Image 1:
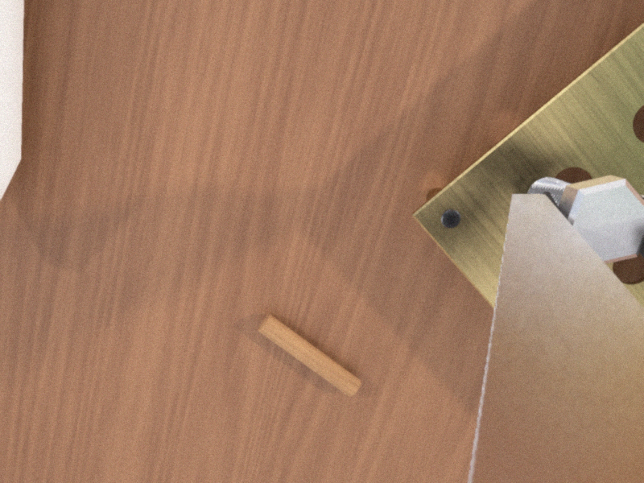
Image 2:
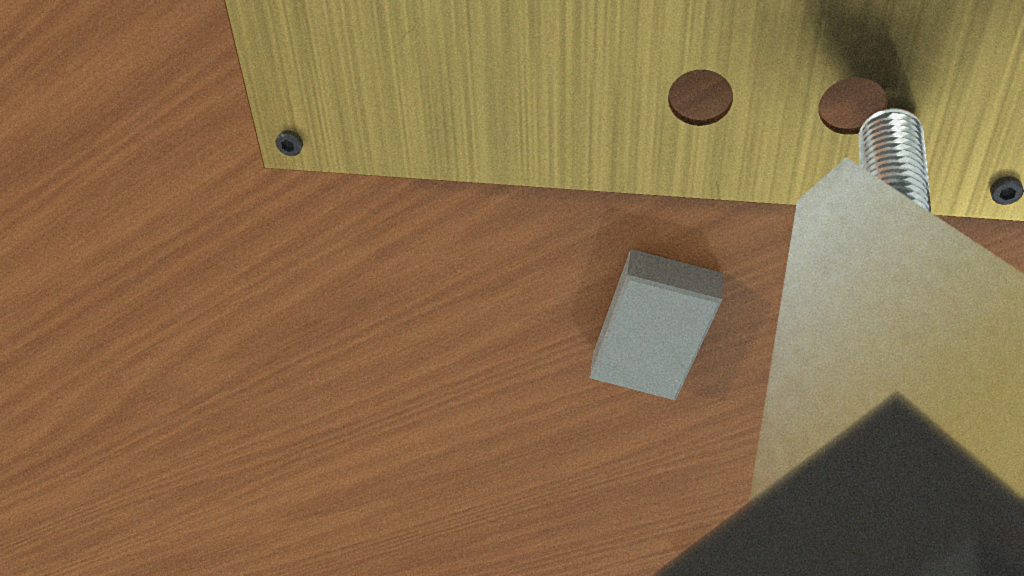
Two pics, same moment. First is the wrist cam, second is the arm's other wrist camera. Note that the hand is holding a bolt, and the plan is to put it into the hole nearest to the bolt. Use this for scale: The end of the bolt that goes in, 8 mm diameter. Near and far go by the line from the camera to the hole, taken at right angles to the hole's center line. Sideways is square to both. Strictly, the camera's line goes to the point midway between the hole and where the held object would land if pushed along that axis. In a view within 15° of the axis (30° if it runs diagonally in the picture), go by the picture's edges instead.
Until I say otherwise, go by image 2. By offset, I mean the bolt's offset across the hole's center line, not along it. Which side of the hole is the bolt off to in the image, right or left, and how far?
Right, 4 mm
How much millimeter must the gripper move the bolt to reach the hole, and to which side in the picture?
4 mm to the left
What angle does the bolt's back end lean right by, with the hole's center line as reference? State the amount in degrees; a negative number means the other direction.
-5
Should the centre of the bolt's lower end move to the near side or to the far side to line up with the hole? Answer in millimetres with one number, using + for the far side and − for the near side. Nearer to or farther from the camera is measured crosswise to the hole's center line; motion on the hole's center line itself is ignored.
-4
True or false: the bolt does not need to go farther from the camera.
True
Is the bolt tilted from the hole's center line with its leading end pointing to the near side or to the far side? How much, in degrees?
2° to the near side
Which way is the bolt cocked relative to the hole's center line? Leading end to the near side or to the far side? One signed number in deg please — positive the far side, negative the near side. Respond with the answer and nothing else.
-2
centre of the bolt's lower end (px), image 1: (545, 197)
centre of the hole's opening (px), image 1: (572, 188)
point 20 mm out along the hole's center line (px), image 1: (611, 212)
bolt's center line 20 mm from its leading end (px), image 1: (582, 212)
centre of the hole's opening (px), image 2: (852, 106)
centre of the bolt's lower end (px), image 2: (890, 132)
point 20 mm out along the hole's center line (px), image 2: (867, 196)
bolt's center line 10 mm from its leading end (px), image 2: (893, 180)
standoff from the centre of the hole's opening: 2 mm
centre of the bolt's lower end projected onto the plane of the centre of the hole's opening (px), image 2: (889, 125)
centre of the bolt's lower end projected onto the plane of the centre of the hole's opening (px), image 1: (543, 195)
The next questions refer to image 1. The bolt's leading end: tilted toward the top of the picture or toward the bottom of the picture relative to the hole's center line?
down
